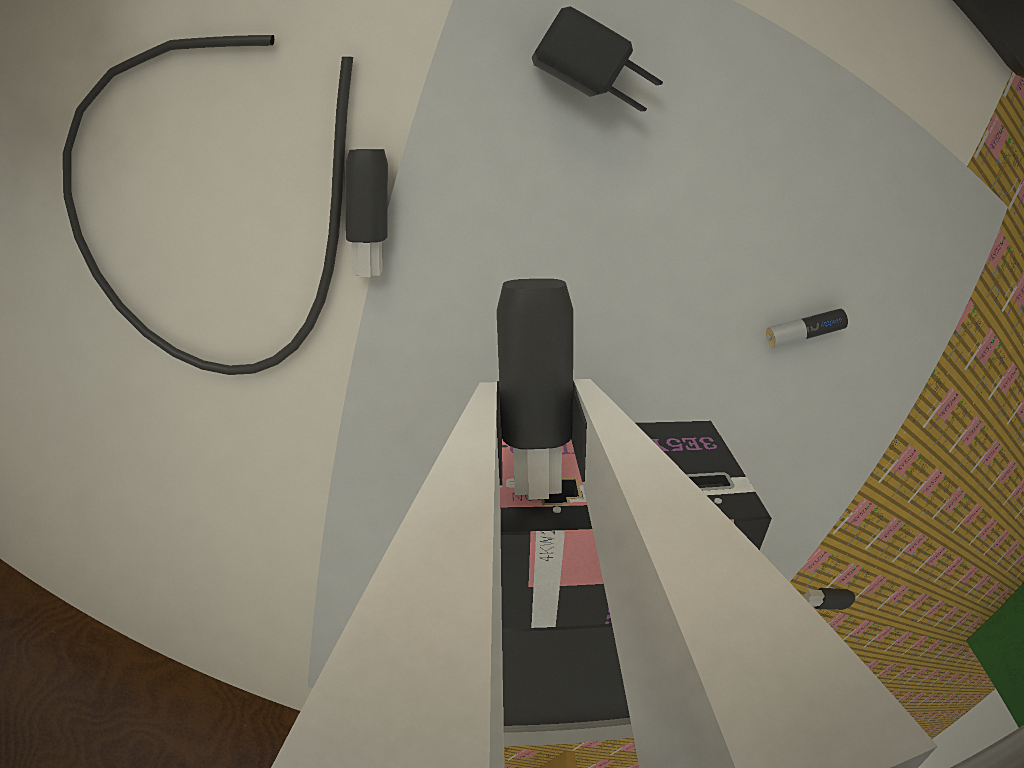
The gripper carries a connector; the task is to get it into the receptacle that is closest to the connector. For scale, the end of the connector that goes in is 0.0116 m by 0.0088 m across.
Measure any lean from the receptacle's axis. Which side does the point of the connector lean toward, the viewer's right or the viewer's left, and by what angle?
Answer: The viewer's right, 3°

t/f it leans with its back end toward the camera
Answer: false

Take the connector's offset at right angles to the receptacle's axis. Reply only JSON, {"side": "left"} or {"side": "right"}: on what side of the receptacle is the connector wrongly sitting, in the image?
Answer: {"side": "left"}

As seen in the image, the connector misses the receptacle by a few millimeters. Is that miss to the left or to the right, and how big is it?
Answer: To the left, 4.3 mm

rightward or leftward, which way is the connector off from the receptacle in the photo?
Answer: leftward

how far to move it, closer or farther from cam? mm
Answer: farther, 2.4 mm

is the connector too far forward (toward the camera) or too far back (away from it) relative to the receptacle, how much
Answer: too far forward, 2.4 mm
